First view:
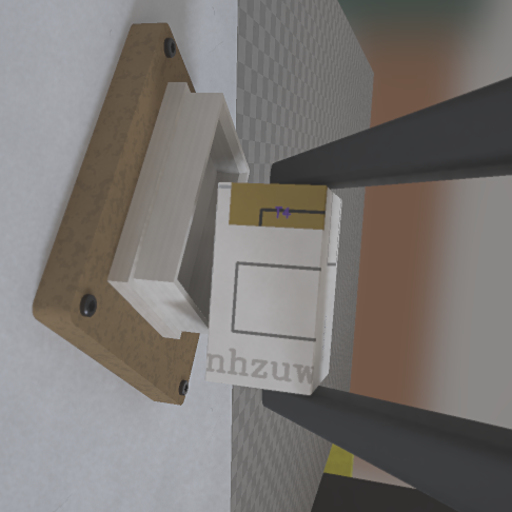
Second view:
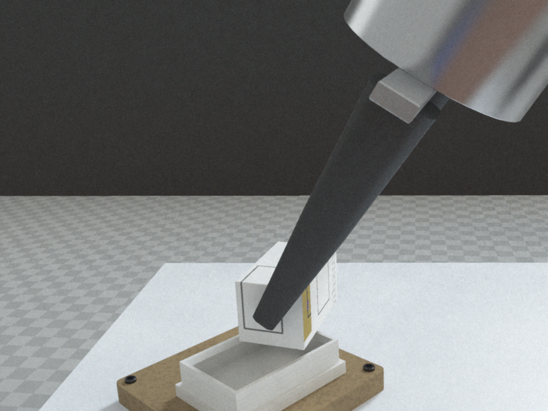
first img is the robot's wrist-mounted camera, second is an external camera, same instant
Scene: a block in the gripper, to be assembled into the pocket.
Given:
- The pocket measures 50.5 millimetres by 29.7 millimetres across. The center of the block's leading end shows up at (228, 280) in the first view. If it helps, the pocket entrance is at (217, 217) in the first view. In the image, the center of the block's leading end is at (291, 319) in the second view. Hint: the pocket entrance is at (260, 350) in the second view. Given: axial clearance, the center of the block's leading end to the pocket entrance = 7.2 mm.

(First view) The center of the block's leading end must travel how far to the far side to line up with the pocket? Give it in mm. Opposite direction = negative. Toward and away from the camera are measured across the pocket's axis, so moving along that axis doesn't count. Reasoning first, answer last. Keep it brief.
The first view: leading end at (228, 280), pocket at (217, 217)
The second view: leading end at (291, 319), pocket at (260, 350)
Let g be the gap along the axis, d the offset away from the first view's camera, and s the offset downward in the first view
s ≈ 17.2 mm
In the first view it looks 3.9 mm out along the axis: 0.95 g + 0.32 d - 0.02 s = 3.9
In the second view it looks 14.6 mm across the axis (right is positive): -0.92 d + 0.4 s = 14.6
Solving: g = 7.3 mm, d = -8.4 mm
Answer: 8.4
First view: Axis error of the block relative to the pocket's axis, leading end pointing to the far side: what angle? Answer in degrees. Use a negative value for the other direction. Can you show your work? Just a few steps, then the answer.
Leading end at (228, 280)
20 mm back along its center line: (301, 287)
If it were straight, that would be at (301, 287)
The difference has a component of 0.1 px to the near side
At about 0.71 px/mm, that's 0.1 / 0.71 = 0.1 mm
Its back end leans asin(0.1 / 20) = 0° that way
Answer: 0
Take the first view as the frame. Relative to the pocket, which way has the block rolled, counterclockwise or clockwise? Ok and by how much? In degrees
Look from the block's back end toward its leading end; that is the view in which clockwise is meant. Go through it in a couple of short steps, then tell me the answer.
Across its leading end, its midline runs from (222, 371) to (234, 189)
Matched to the pocket, that would run from (209, 368) to (245, 202)
So it's rolled about 26° counterclockwise
Answer: counterclockwise, 26 degrees
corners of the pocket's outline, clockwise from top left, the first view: (223, 112), (245, 173), (212, 318), (181, 275)
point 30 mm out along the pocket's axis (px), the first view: (322, 224)
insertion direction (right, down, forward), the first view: [-0.96, -0.09, 0.28]
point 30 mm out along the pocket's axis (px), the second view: (255, 284)
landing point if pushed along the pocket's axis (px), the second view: (292, 334)
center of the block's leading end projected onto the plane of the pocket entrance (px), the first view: (203, 278)
